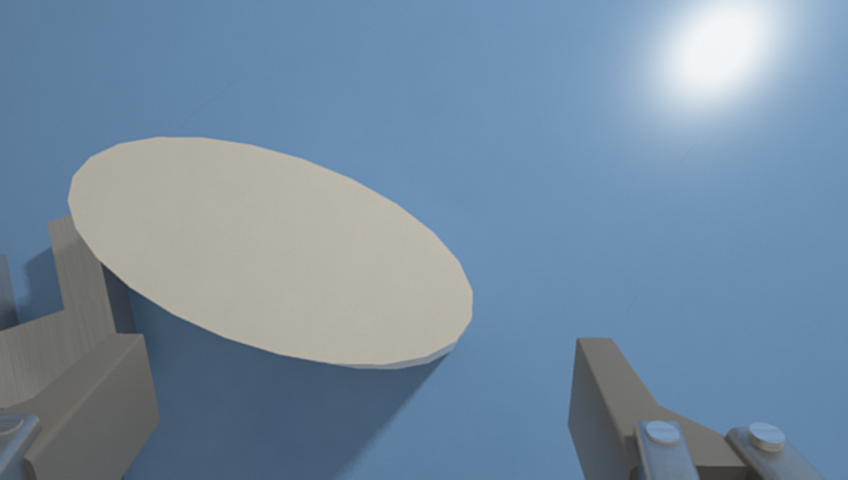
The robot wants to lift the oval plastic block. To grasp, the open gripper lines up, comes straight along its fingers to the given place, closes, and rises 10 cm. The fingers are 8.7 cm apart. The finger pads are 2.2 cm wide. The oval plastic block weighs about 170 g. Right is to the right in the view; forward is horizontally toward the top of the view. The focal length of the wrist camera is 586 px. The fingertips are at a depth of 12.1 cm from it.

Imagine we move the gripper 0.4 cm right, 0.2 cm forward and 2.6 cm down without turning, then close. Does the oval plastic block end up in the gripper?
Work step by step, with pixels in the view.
Open fingertips: [218, 371] and [564, 375]
Their height above the table: 3.9 cm
Way in: clear.
The fingers overlap it by 0.3 cm from their tips.
They only catch its edge, so the first finger pushes it aside.
Answer: No.

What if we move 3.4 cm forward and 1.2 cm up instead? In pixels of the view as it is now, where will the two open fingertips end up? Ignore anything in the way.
[142, 204] and [575, 206]

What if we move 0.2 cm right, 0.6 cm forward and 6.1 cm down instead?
[252, 360] and [533, 362]
